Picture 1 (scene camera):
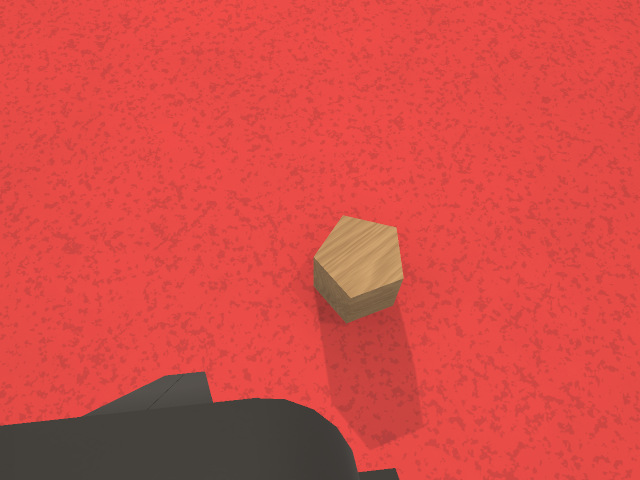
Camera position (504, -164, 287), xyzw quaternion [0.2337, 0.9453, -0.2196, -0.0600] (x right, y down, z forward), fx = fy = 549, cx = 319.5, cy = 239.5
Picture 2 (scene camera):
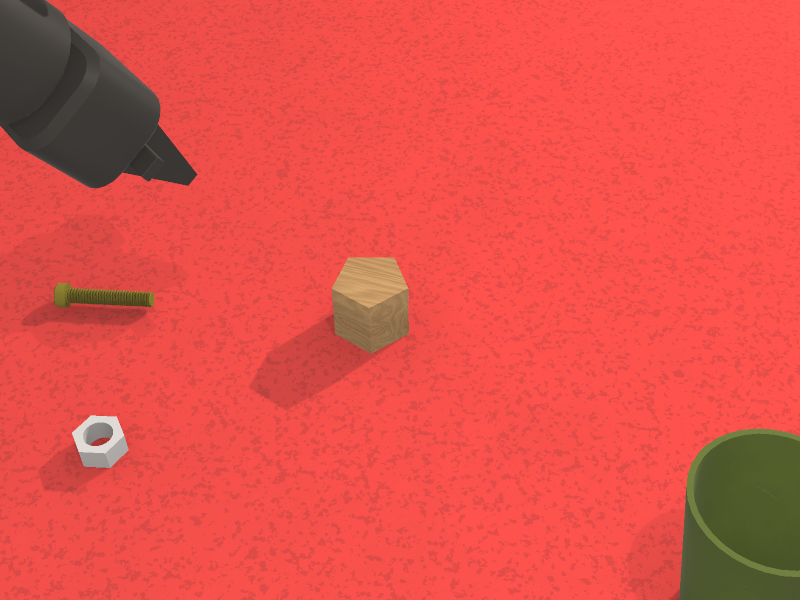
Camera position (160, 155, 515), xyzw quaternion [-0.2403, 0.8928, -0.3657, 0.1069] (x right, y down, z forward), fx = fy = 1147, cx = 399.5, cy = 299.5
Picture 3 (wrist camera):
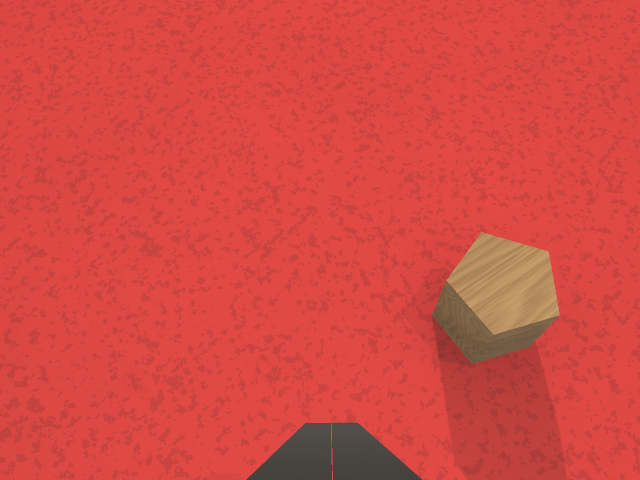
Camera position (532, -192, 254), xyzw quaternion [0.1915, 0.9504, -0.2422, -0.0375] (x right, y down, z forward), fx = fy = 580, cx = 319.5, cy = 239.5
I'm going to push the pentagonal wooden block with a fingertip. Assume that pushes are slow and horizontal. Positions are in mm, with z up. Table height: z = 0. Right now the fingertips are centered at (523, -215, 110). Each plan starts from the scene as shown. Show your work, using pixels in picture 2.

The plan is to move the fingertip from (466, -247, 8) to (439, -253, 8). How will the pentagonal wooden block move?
Center of mass: (371, 302)
Path: (316, 303) to (358, 313)
The line of the push goes through the center of mass.
That leaves almost no lever to turn it.
Answer: It slides along with almost no turn.

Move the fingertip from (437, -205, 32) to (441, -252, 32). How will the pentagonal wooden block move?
Center of mass: (371, 302)
Path: (315, 337) to (352, 284)
Looking along the push, its line passes 12 mm left of the center of mass.
Pushing on the left turns it clockwise.
Answer: It slides, and turns clockwise by about 30° (seen from above).

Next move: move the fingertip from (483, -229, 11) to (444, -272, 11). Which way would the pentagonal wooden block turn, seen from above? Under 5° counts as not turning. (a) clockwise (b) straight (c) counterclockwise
Center of mass: (371, 302)
Path: (276, 307) to (366, 287)
Looking along the push, its line passes 23 mm left of the center of mass.
Pushing on the left turns it clockwise.
Answer: a
